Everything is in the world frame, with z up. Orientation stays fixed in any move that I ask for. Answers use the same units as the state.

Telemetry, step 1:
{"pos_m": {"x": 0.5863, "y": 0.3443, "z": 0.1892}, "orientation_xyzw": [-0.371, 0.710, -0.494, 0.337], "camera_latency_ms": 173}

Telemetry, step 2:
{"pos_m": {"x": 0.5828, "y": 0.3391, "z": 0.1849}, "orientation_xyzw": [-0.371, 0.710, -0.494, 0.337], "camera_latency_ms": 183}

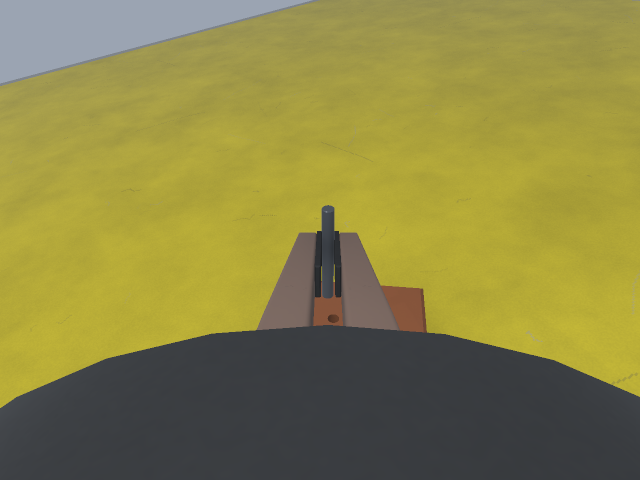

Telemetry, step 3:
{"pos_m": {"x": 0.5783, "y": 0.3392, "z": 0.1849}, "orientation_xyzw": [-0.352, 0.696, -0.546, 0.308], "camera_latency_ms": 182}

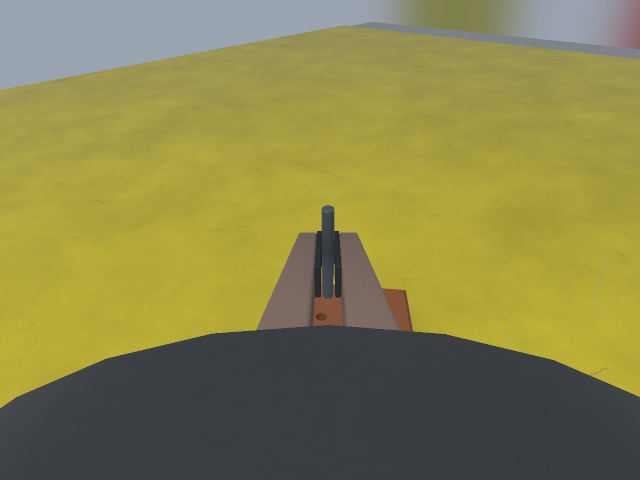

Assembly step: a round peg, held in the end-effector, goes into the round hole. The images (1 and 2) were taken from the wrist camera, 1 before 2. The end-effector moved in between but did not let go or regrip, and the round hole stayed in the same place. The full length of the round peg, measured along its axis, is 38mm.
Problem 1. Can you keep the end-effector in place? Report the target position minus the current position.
{"x": 0.0000, "y": 0.0000, "z": 0.0000}
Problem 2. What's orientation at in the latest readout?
[-0.352, 0.696, -0.546, 0.308]
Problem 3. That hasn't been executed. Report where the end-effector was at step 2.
{"x": 0.5828, "y": 0.3391, "z": 0.1849}
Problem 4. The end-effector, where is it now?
{"x": 0.5783, "y": 0.3392, "z": 0.1849}
